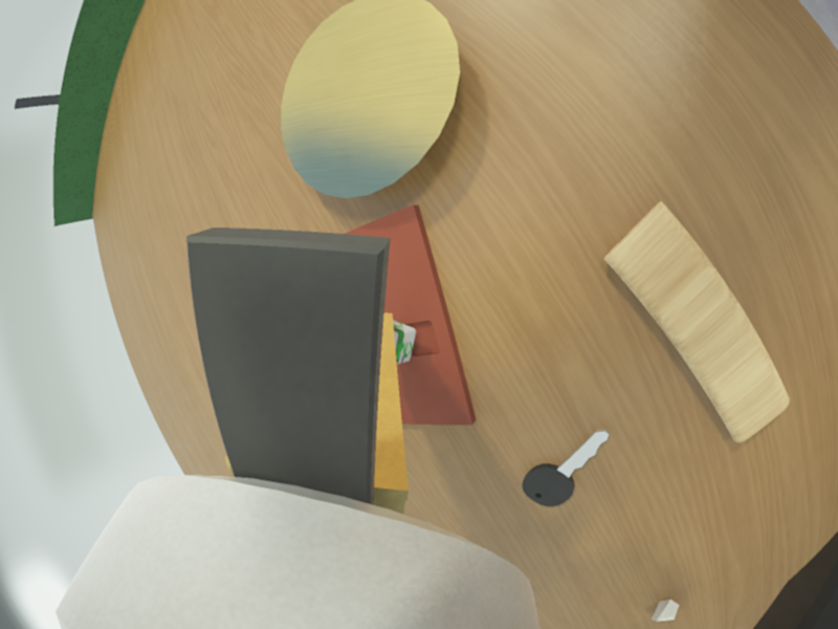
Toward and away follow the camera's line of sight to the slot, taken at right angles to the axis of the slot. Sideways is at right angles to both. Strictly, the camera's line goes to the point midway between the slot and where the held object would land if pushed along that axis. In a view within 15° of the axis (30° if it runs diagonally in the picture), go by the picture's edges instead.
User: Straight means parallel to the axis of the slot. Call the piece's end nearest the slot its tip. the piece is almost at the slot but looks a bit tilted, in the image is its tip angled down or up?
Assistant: its tip is angled down.
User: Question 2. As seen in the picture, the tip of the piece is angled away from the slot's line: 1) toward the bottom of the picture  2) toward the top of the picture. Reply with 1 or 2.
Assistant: 1
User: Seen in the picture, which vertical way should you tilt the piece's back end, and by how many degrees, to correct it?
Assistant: Down, 10°
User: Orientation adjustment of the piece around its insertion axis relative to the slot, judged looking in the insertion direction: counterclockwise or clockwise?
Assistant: counterclockwise
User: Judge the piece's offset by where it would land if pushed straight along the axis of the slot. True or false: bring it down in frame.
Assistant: True
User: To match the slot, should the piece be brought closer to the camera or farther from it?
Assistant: Closer
